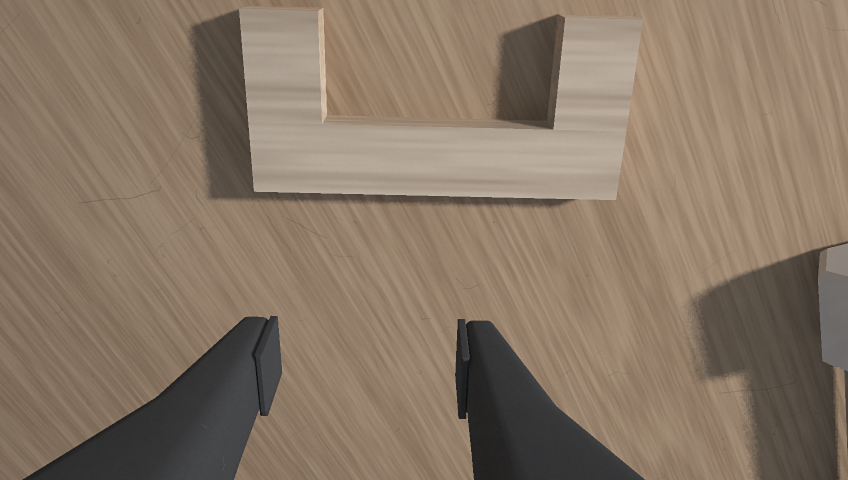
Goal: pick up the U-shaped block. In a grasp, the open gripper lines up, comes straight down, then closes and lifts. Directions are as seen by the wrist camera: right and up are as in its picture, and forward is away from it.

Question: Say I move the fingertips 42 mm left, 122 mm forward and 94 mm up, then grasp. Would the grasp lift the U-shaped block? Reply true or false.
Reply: true

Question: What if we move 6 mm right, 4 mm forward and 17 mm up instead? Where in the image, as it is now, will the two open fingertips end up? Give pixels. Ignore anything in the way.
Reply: (310, 263) and (481, 266)

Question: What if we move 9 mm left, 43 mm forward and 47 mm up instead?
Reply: (282, 147) and (416, 149)

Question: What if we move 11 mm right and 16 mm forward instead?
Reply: (341, 333) and (499, 336)
